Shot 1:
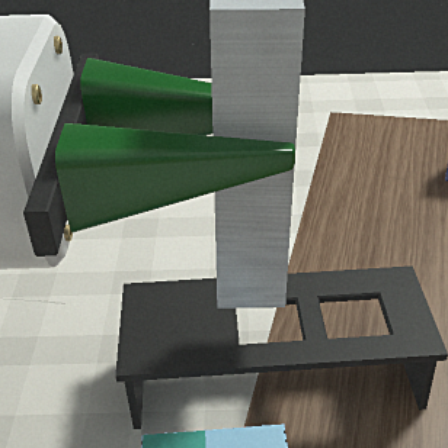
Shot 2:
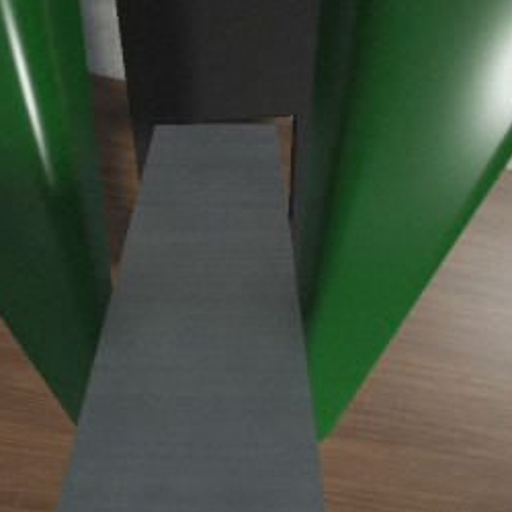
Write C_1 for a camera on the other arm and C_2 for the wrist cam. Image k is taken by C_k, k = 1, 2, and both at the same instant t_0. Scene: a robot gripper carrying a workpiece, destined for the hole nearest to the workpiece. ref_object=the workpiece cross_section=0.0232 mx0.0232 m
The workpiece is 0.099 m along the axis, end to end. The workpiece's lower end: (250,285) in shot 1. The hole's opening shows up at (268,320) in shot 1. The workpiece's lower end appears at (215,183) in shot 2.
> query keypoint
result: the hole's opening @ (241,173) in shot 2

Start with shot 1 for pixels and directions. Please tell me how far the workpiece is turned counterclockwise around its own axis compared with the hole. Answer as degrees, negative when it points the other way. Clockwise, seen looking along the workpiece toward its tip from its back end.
-3

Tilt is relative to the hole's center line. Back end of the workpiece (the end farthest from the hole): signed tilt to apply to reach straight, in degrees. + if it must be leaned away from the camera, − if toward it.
3°

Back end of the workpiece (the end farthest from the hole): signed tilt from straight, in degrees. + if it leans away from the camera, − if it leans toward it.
-3°

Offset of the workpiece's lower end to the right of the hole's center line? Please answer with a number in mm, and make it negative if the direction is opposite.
-7

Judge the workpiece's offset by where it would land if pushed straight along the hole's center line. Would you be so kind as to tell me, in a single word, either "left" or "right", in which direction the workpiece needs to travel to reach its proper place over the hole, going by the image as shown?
right

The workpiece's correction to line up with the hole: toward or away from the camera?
Away

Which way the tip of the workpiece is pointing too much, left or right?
It points too much to the left.

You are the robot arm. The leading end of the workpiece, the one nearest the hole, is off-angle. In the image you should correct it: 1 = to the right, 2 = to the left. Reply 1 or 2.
1
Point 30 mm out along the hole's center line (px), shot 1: (268,255)
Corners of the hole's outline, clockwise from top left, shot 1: (235,302), (296,298), (304,339), (239,343)
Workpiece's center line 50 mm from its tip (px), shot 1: (252,161)
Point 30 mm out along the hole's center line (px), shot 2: (249,231)
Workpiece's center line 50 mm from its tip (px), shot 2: (207,332)
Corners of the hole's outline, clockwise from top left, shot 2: (188,124), (294,117), (289,217), (195,223)
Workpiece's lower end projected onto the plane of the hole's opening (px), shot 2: (213,144)
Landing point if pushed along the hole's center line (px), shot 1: (251,332)
